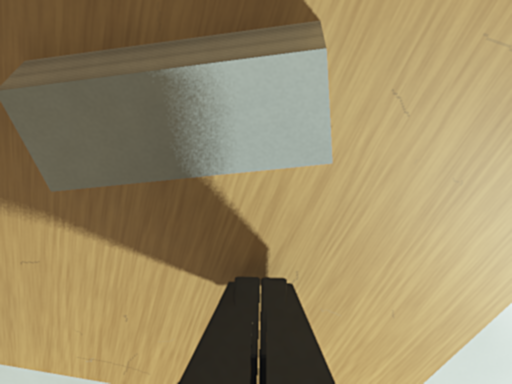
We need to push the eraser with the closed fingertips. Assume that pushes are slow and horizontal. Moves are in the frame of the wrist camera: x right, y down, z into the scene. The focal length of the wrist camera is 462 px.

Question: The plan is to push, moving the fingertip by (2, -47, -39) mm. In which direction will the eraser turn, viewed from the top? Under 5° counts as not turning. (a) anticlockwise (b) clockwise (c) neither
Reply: a

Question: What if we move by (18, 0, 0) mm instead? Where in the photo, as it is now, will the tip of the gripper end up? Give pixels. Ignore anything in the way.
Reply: (326, 296)

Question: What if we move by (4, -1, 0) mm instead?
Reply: (274, 291)
